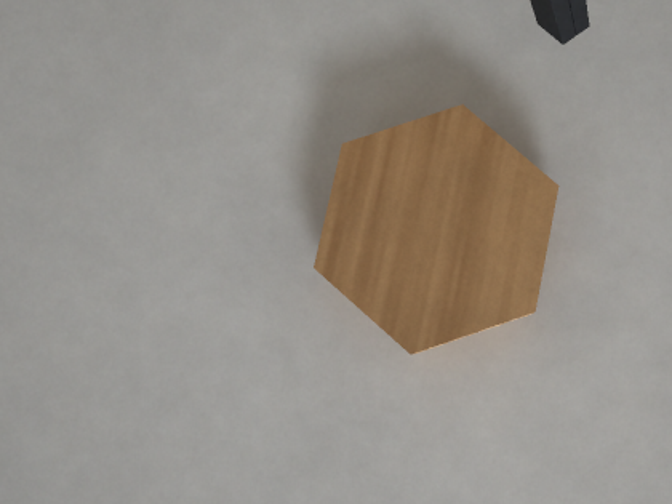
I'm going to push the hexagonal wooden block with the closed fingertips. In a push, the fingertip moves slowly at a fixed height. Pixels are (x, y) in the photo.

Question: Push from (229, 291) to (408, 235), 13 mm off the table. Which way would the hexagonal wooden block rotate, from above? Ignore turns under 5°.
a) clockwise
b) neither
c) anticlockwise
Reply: b
